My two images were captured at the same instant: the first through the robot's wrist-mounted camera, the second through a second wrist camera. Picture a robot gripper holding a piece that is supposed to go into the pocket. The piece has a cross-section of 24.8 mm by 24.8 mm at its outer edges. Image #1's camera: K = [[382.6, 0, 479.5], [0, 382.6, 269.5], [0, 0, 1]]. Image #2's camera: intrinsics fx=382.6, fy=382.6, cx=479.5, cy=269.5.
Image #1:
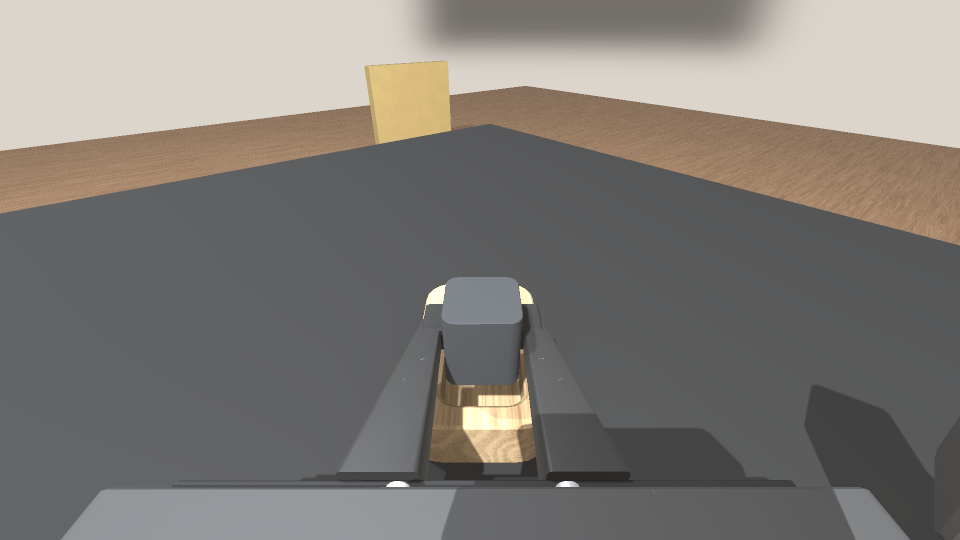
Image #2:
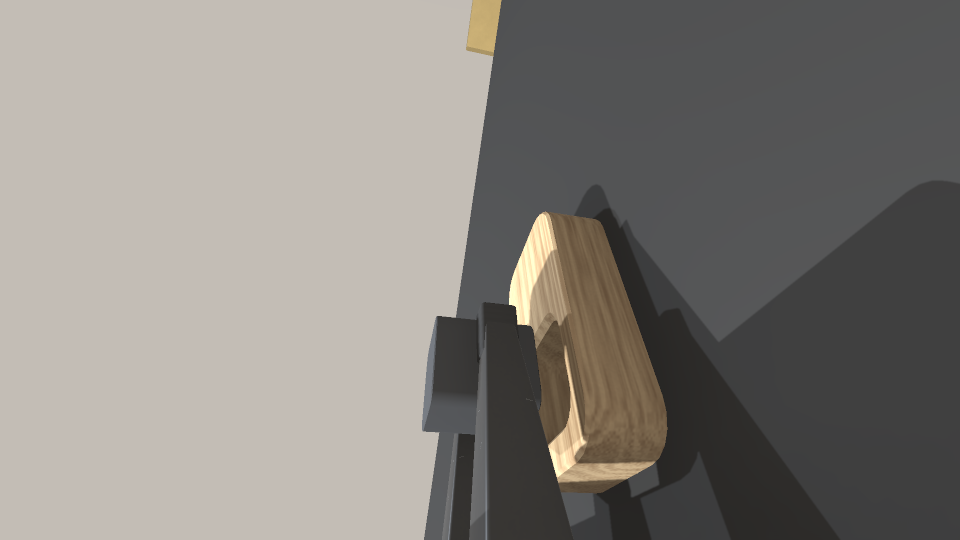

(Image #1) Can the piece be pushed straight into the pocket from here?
Yes. It's lined up and straight, so slide it straight in.
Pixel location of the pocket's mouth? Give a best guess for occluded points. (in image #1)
(482, 368)
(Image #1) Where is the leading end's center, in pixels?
(482, 358)
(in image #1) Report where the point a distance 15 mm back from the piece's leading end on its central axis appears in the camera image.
(482, 326)
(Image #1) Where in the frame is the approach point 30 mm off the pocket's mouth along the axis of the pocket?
(482, 304)
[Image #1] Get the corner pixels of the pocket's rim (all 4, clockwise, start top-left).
(445, 341), (518, 340), (526, 402), (438, 402)
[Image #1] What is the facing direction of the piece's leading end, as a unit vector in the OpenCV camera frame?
[0.00, 0.84, 0.54]
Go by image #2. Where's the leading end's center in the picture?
(523, 380)
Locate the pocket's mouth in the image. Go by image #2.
(542, 382)
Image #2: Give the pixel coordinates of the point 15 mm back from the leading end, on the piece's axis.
(471, 376)
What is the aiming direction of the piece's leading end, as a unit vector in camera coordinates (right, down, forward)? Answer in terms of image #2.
[0.98, 0.13, 0.16]
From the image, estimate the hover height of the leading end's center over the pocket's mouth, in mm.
5.5
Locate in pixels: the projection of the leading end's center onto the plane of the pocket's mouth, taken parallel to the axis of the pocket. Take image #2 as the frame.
(542, 382)
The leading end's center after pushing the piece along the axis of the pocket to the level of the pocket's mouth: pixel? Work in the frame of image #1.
(482, 368)
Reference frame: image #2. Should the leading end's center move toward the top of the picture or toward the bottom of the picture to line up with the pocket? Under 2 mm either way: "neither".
neither
